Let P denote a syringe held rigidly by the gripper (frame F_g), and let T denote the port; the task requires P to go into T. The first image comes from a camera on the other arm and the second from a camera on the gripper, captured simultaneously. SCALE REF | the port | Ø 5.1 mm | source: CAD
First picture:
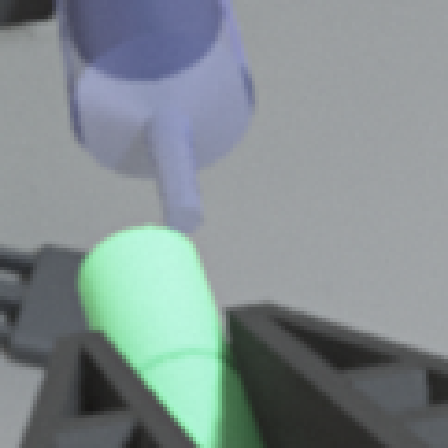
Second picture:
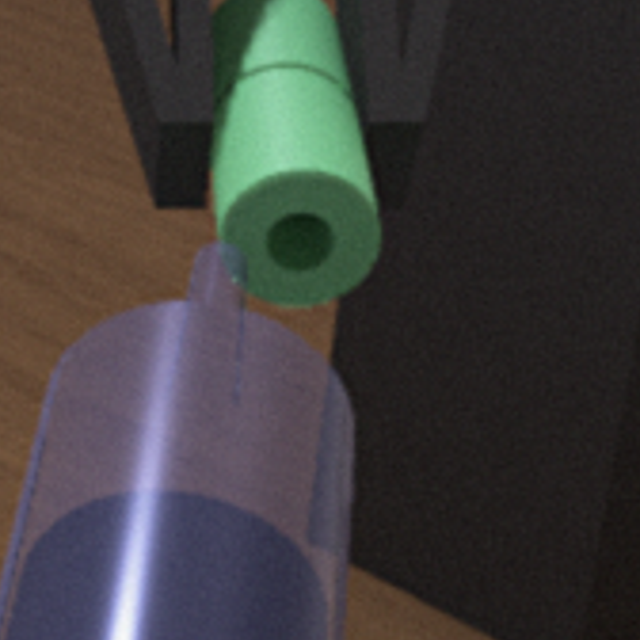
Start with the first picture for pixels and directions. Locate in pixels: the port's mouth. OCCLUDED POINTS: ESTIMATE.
[136, 269]
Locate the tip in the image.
[184, 221]
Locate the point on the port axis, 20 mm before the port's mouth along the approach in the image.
[93, 139]
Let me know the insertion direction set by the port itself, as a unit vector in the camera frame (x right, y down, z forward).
[0.13, 0.68, -0.72]
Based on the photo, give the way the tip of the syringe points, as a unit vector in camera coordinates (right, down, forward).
[0.00, 0.66, -0.75]
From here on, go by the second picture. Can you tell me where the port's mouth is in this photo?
[300, 242]
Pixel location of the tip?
[221, 264]
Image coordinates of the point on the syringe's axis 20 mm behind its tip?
[196, 441]
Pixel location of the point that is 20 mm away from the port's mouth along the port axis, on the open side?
[323, 401]
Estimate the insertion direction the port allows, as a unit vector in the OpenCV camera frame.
[0.00, -0.52, 0.86]
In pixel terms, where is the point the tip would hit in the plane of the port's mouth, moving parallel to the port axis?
[218, 230]
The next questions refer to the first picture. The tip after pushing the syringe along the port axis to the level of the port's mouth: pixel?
[195, 253]
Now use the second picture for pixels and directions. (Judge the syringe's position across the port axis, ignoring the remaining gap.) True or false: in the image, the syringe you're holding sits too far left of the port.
True
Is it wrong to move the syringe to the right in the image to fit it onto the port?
No
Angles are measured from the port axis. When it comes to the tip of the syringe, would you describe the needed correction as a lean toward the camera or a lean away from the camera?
Away
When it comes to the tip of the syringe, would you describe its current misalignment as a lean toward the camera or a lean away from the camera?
Toward
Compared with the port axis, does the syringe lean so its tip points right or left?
right
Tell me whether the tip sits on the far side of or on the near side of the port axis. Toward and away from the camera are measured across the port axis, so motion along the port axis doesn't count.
near side
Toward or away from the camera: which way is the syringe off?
Toward the camera
